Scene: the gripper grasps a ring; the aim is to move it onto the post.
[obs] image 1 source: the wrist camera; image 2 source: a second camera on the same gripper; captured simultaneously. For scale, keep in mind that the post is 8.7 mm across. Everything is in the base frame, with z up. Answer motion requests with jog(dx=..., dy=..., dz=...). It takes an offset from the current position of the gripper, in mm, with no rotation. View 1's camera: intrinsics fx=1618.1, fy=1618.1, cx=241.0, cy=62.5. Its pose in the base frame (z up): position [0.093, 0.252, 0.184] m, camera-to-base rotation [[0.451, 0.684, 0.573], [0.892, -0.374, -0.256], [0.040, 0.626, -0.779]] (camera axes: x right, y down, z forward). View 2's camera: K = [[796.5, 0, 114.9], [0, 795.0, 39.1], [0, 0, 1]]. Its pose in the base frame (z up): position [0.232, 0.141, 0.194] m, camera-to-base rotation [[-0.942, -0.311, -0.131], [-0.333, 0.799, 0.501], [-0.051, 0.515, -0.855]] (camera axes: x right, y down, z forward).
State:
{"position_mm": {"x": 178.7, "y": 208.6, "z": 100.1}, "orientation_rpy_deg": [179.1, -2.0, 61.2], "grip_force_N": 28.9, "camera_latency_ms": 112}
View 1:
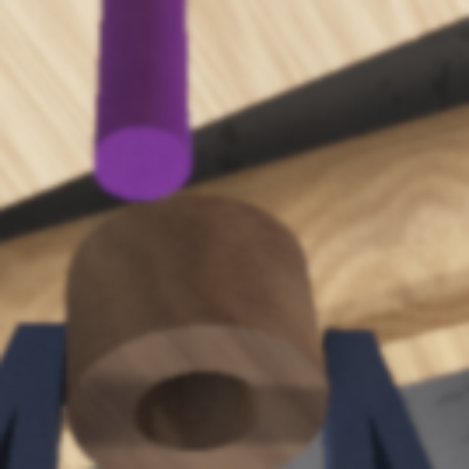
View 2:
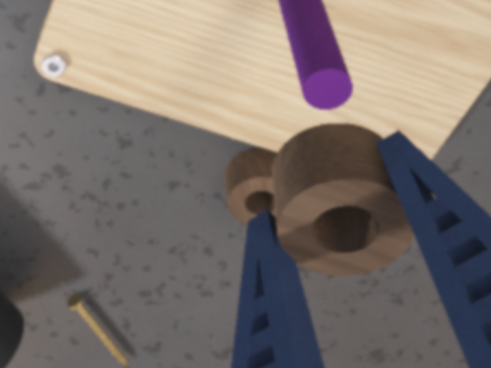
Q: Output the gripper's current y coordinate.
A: 208.6
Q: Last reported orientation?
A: [179.1, -2.0, 61.2]
